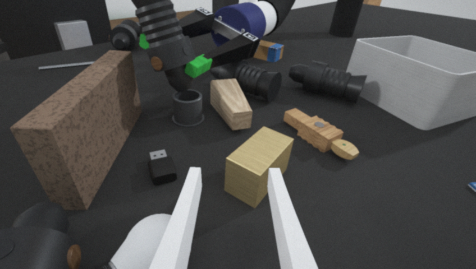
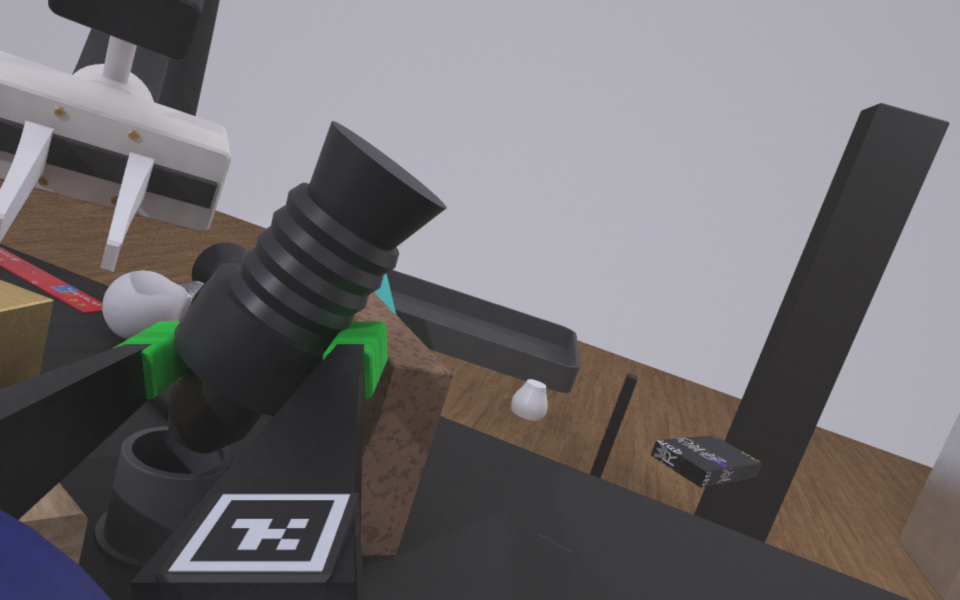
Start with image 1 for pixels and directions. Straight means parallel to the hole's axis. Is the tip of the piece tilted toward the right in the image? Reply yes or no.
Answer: yes
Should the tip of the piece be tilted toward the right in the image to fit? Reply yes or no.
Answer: no
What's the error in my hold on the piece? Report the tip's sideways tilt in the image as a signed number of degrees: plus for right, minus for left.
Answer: 17°
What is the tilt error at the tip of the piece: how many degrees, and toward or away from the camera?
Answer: 11° toward the camera
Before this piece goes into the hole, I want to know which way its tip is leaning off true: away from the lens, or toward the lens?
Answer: Toward the lens
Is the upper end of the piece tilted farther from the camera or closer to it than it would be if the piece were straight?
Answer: farther
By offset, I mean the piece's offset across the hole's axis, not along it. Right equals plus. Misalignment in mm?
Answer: -2.1 mm
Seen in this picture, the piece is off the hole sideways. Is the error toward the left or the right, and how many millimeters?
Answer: Toward the left, 2.1 mm
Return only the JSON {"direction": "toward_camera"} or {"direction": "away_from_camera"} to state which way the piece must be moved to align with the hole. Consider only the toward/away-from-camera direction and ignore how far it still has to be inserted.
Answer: {"direction": "toward_camera"}
